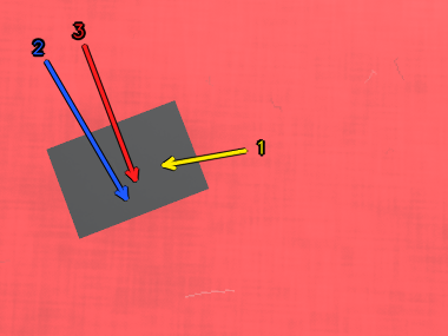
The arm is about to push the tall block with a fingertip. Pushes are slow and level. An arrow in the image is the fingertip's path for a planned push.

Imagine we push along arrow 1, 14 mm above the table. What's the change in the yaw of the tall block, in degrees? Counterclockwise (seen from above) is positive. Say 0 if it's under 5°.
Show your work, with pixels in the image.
The push goes from (245, 150) to (164, 165).
In the image, it goes mostly left.
The center of mass is at (136, 169).
The push's line passes through the center of mass.
Pushing left, through the center of mass, slides it with almost no turn.
Answer: 0
